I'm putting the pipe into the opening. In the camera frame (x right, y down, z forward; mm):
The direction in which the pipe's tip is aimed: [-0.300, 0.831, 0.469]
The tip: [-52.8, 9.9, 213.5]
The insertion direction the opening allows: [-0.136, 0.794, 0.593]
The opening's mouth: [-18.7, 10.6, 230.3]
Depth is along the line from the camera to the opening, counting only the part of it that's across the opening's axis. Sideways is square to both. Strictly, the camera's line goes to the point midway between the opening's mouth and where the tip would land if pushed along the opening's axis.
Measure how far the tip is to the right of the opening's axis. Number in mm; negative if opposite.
-36
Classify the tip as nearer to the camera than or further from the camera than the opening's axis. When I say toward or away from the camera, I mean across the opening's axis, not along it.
Nearer
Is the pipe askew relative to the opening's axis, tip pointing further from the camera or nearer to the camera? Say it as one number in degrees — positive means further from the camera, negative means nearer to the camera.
-6
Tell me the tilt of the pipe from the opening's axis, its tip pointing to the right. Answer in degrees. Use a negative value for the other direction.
-10
